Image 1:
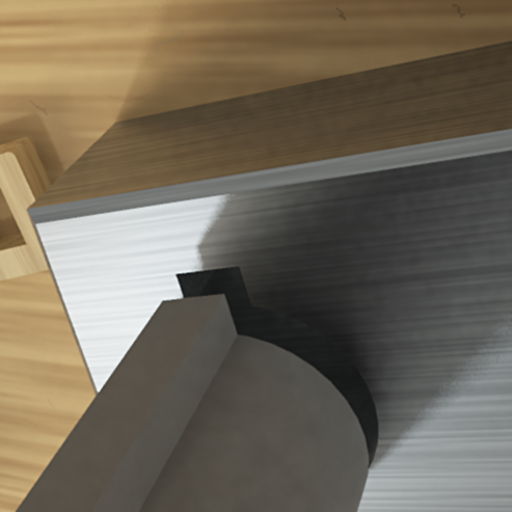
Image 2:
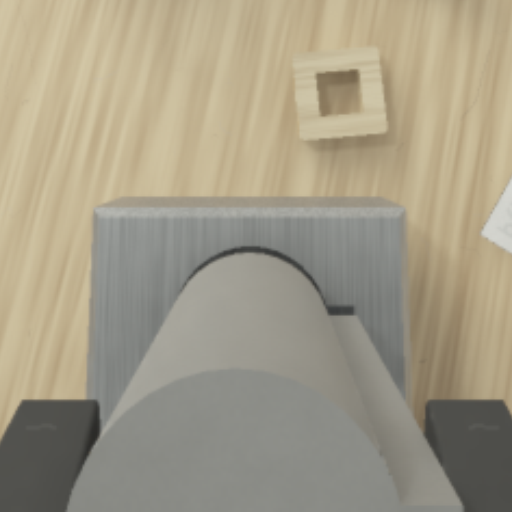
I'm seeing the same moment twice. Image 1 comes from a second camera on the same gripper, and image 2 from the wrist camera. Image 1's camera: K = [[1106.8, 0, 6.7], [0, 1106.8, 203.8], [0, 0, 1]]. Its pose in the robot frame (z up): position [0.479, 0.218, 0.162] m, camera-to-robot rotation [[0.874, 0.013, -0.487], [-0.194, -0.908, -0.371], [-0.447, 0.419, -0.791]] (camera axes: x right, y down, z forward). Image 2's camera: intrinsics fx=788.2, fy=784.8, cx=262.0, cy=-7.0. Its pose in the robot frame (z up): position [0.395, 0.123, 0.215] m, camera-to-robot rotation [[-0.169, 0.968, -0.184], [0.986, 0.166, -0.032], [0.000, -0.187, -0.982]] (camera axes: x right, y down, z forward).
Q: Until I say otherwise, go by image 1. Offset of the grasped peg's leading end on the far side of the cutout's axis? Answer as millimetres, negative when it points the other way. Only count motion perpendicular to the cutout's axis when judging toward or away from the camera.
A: 0

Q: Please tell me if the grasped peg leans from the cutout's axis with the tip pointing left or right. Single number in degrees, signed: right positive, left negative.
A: 0

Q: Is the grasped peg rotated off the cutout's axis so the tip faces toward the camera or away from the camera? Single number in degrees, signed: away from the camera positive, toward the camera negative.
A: 0
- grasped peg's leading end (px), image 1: [240, 440]
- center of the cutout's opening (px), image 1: [252, 410]
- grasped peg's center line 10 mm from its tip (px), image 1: [218, 486]
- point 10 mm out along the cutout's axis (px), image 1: [232, 453]
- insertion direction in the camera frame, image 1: [0.45, -0.42, 0.79]
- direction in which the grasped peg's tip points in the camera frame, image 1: [0.45, -0.42, 0.79]
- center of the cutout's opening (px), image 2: [250, 328]
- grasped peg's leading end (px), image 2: [249, 337]
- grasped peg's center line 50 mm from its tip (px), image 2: [243, 420]
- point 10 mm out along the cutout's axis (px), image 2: [249, 340]
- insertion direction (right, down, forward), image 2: [0.00, 0.19, 0.98]
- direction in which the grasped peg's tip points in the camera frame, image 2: [0.00, 0.19, 0.98]
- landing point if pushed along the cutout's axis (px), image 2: [249, 329]
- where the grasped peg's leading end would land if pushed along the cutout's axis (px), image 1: [254, 411]

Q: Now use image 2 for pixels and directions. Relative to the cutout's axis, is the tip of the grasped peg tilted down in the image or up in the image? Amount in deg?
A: 0°

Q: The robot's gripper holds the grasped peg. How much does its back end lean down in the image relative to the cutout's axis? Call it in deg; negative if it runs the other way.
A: 0
